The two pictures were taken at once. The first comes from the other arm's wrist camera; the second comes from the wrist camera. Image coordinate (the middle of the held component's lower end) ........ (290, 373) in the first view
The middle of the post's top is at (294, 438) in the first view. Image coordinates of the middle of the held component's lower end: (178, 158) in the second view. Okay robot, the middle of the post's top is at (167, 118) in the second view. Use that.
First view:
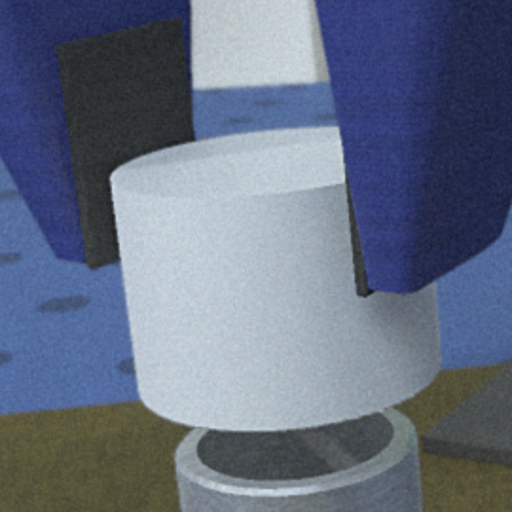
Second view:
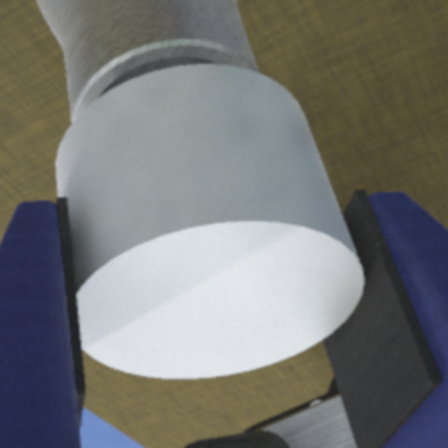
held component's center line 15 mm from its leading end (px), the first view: (274, 224)
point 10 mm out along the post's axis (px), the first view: (284, 342)
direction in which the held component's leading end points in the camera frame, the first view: [0.10, 0.97, 0.24]
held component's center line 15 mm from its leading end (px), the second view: (201, 260)
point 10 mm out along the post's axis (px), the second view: (180, 178)
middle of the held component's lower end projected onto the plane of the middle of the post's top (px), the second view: (169, 118)
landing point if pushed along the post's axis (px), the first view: (297, 438)

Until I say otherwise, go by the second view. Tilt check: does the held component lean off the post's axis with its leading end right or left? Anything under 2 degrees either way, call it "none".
none
